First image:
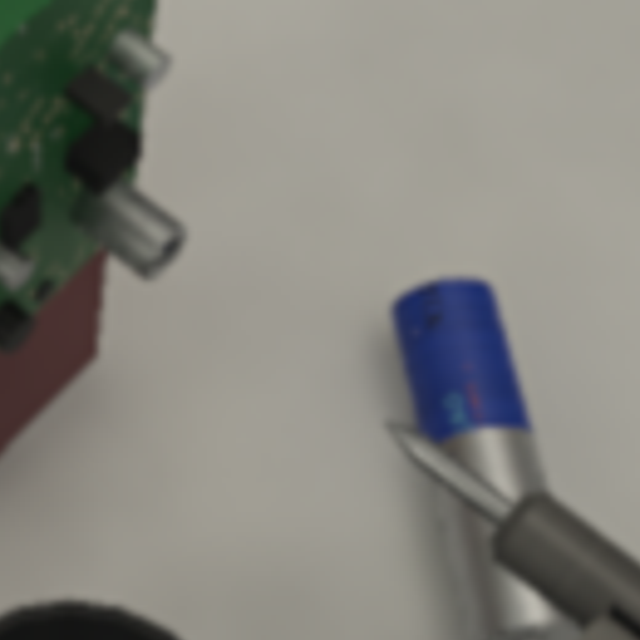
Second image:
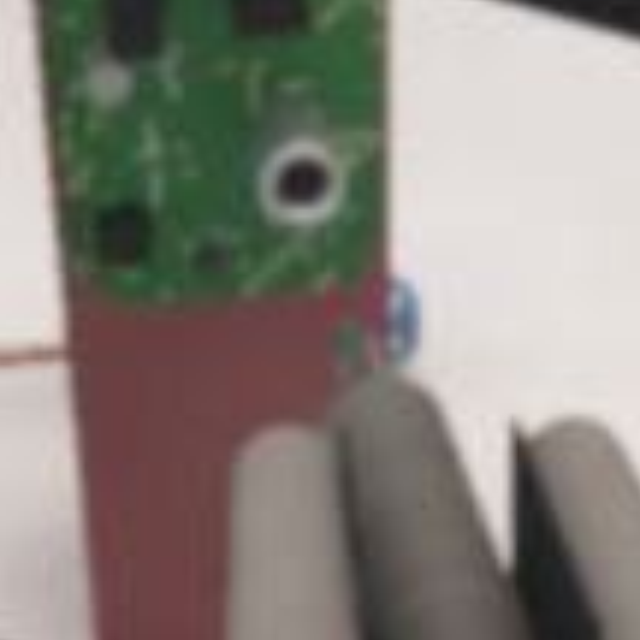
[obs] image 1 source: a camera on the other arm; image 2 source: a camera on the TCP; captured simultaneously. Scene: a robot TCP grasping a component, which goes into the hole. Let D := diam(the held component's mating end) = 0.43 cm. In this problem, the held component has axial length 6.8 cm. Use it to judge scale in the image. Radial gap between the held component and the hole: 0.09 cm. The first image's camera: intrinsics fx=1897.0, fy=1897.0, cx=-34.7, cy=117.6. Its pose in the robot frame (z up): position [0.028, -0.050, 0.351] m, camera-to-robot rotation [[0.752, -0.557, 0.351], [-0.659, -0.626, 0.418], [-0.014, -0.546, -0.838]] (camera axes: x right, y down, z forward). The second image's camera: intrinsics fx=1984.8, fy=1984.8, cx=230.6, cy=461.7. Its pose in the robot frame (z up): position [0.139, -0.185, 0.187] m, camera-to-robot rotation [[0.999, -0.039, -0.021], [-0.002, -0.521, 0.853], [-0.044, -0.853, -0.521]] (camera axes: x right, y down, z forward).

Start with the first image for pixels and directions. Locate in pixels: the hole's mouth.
(167, 255)
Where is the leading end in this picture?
(384, 421)
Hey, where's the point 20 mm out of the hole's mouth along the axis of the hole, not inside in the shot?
(268, 333)
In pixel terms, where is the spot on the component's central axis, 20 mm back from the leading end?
(498, 509)
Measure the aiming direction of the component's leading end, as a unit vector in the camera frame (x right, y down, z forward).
[-0.73, -0.57, 0.38]
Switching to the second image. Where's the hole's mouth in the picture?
(303, 186)
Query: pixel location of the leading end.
(344, 320)
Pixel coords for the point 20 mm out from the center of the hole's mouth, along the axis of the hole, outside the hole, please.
(326, 255)
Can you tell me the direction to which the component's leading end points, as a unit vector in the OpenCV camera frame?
[-0.10, -0.51, 0.85]
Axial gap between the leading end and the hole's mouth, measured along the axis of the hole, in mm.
42.2 mm
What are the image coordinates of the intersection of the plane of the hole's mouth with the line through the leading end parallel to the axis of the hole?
(292, 162)
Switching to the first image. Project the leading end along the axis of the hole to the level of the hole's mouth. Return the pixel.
(163, 251)
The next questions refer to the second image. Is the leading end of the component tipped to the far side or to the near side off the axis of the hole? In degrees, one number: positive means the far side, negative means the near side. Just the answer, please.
0
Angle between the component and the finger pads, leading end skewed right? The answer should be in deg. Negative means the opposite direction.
-6
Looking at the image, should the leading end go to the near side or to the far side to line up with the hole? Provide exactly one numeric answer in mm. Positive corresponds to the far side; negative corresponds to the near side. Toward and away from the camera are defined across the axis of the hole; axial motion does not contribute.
+3.4
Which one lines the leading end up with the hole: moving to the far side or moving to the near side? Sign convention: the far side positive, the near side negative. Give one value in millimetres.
+3.4
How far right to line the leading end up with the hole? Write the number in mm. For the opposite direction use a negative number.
+0.4
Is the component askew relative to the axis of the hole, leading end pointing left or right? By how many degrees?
0°
